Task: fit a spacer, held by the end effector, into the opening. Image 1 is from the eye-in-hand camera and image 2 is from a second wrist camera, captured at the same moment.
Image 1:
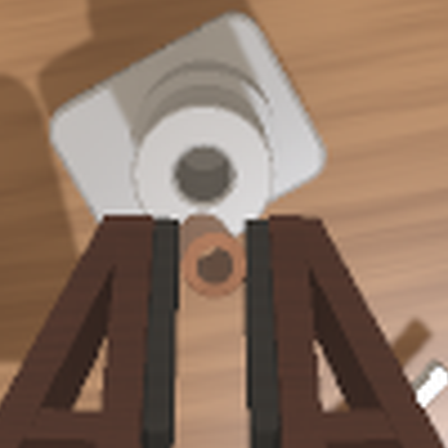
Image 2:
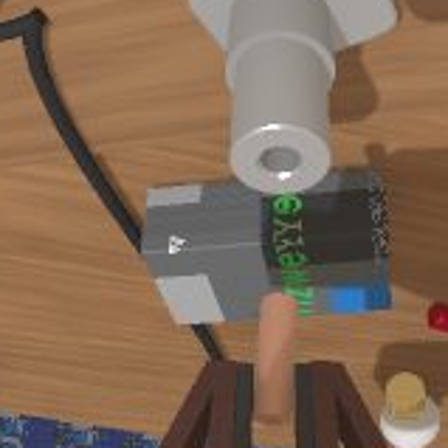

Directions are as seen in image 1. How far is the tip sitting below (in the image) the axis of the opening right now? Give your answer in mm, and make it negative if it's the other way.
1

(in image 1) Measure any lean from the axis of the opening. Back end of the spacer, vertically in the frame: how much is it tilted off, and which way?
7°, up
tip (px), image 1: (201, 240)
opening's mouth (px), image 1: (203, 175)
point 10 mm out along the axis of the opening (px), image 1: (202, 189)
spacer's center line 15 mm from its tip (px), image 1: (211, 258)
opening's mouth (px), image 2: (280, 162)
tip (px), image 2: (280, 301)
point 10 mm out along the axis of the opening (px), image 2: (280, 204)
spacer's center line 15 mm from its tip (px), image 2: (273, 390)
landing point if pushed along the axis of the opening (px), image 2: (280, 157)
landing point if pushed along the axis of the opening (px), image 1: (203, 185)

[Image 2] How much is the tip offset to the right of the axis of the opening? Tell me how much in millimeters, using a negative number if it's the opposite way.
0
